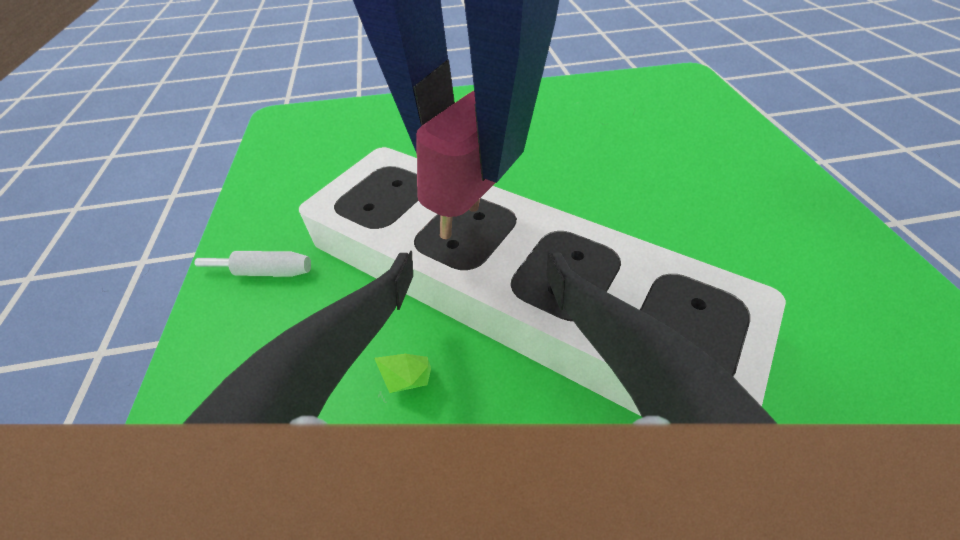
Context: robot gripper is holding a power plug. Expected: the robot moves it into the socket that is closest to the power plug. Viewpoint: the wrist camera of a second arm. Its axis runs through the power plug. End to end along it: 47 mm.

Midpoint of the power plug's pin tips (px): (459, 221)
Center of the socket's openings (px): (466, 229)
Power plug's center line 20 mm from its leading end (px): (463, 181)
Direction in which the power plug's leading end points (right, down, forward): [-0.10, 0.63, 0.77]
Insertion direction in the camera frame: [0.04, 0.66, 0.75]
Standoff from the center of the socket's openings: 6 mm
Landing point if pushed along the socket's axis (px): (460, 233)
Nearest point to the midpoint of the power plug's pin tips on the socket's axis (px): (465, 218)
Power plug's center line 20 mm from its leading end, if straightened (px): (455, 180)

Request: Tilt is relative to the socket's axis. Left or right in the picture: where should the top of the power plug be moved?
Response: Left

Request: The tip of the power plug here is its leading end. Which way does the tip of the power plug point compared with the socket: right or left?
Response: Left

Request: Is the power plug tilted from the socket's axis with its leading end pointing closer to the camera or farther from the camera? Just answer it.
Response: Farther

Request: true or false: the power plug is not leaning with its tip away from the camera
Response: false

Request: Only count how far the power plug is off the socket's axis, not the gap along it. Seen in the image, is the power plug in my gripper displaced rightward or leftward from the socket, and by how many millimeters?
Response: Leftward, 2 mm

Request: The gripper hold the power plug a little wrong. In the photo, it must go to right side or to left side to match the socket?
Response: Right side

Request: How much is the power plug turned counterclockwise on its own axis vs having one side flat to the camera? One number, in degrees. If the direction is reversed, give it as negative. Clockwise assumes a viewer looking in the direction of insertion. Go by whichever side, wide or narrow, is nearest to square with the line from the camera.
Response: -30.9

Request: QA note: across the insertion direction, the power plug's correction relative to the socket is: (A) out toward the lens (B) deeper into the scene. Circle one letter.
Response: B

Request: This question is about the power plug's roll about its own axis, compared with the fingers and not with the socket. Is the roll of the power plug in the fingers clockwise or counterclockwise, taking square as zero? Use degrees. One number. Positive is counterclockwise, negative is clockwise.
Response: 0.2

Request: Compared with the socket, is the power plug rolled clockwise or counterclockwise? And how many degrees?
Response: 0.0 degrees
